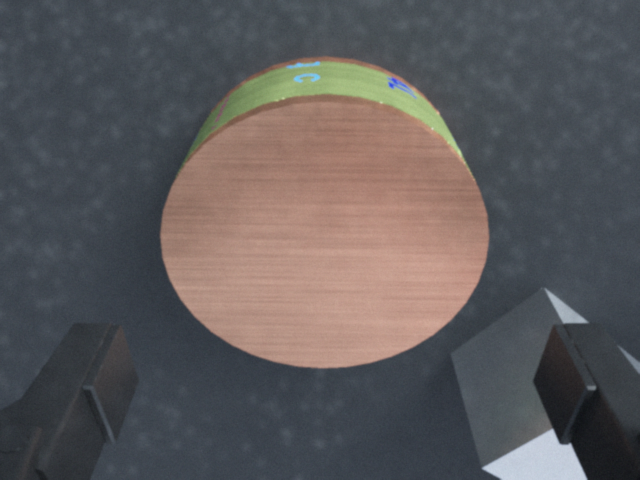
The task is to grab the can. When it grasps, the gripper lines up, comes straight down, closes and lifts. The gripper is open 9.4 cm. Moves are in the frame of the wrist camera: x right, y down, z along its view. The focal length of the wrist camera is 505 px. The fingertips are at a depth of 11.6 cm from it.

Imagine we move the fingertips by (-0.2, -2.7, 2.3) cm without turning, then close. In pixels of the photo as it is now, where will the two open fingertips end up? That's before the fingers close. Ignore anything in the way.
(155, 235) and (497, 235)

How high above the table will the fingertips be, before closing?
2.6 cm

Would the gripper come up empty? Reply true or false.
false
